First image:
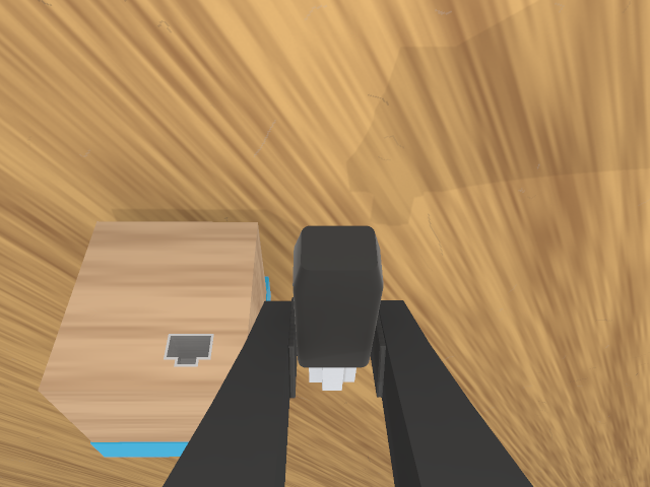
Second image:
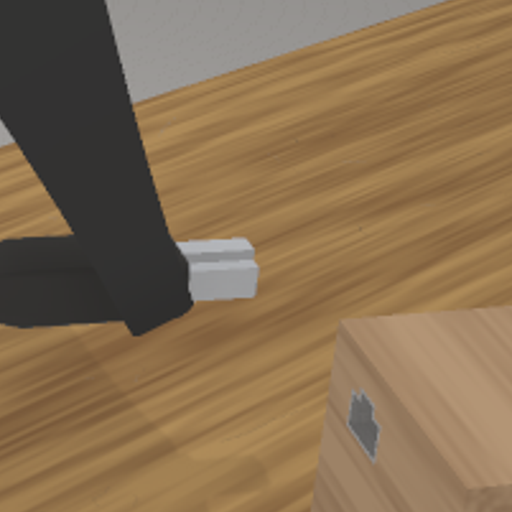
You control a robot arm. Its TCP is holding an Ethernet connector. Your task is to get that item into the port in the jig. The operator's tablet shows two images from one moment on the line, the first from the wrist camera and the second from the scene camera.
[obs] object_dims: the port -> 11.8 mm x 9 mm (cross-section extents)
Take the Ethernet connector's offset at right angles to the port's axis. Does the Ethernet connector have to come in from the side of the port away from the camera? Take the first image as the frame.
No
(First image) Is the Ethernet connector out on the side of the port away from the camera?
No
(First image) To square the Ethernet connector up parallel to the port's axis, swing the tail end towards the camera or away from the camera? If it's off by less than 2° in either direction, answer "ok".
ok
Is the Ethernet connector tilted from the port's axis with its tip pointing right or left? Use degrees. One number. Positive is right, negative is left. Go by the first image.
1
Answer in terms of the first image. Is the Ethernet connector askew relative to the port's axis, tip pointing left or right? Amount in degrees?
1° right
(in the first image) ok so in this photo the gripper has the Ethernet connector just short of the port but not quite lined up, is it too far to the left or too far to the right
too far to the right
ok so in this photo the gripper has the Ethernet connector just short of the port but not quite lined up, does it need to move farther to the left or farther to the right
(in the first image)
farther to the left
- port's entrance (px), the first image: (189, 346)
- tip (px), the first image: (331, 370)
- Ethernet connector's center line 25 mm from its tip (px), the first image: (334, 324)
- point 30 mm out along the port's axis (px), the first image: (166, 289)
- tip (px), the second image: (247, 268)
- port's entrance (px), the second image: (363, 425)
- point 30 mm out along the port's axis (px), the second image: (207, 441)
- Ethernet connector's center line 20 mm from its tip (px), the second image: (151, 274)
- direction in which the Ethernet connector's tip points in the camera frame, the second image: [0.97, -0.06, 0.25]
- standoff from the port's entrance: 9.6 mm
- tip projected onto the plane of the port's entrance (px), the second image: (293, 265)
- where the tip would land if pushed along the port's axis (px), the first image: (330, 385)
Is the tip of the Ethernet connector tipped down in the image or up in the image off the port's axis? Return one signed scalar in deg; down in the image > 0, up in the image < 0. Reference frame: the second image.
0
